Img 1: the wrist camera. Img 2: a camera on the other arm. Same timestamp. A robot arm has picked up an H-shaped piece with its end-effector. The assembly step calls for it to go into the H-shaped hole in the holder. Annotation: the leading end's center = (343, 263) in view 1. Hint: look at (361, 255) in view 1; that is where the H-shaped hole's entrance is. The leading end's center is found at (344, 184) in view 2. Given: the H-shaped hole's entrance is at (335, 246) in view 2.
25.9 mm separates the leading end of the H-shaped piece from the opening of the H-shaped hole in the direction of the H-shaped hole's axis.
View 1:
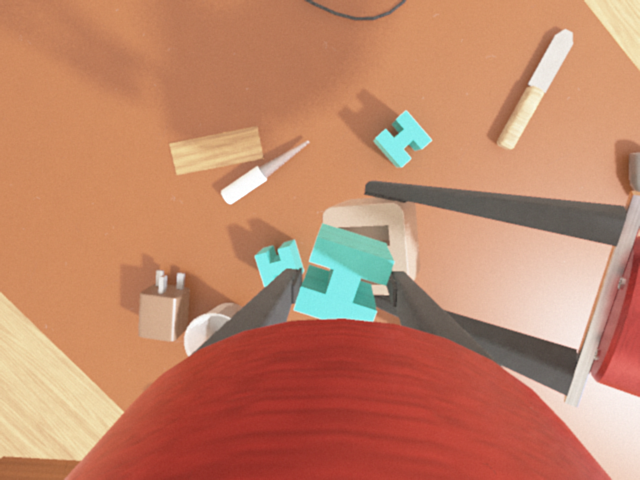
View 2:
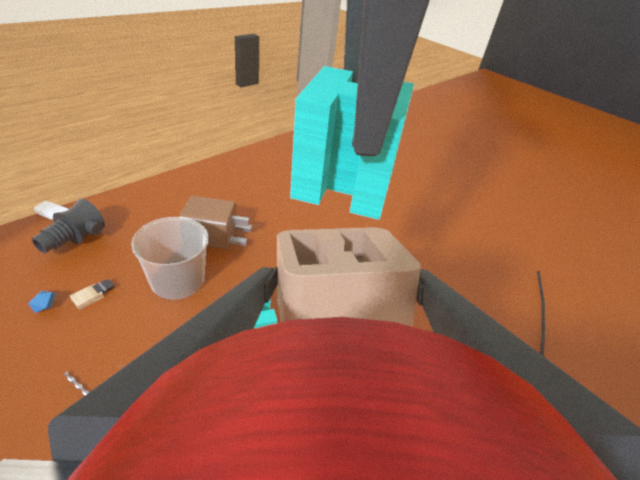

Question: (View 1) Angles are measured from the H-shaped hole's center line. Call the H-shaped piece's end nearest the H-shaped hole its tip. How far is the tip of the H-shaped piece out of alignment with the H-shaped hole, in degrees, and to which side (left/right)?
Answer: 21 degrees, left
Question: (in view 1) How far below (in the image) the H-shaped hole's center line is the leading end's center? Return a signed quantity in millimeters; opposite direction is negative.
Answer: -2.8
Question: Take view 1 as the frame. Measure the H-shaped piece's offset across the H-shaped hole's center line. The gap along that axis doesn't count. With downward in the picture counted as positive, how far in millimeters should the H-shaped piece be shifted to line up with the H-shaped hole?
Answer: +2.8 mm
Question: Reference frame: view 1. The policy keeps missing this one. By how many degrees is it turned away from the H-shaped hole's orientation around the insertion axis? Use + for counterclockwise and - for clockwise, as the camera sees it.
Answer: -24°
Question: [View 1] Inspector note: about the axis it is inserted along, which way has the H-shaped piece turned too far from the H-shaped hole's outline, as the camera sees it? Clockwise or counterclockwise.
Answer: clockwise
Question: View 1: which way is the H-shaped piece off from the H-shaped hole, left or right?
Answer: left
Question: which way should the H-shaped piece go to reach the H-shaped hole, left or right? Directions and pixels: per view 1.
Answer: right
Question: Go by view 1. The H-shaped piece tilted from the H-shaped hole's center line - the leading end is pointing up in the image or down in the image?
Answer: down
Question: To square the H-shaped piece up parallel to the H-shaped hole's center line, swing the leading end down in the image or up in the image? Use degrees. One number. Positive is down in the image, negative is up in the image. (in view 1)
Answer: -3
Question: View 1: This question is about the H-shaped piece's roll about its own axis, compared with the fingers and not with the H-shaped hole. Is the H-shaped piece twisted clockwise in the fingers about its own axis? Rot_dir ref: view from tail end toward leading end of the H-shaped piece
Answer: yes
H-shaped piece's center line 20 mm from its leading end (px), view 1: (343, 274)
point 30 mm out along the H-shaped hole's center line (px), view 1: (342, 271)
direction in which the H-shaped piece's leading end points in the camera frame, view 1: [0.07, -0.20, 0.98]
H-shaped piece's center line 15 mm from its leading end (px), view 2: (349, 151)
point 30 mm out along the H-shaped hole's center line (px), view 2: (338, 174)
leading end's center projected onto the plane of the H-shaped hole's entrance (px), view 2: (341, 245)
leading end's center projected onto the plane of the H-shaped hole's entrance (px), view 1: (360, 251)
